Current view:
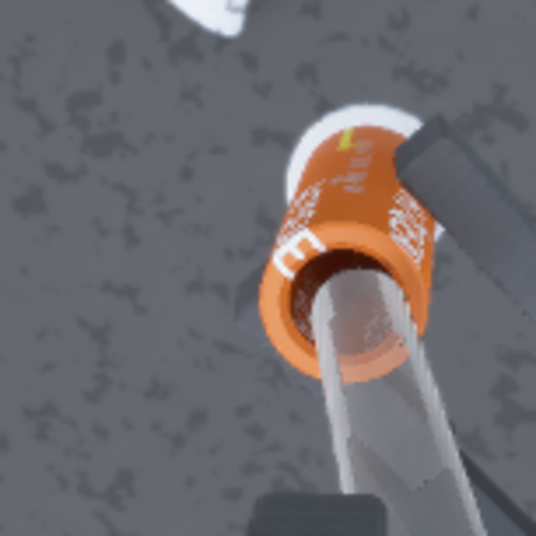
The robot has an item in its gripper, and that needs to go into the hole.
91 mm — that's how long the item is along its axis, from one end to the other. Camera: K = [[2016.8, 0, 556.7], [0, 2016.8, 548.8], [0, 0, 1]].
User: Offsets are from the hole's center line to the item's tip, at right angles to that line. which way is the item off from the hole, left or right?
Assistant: right
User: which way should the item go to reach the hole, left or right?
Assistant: left
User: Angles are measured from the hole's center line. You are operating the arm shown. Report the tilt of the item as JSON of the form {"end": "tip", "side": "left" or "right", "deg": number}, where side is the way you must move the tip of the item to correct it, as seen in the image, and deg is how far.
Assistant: {"end": "tip", "side": "right", "deg": 8}
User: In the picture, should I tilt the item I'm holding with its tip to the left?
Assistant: No
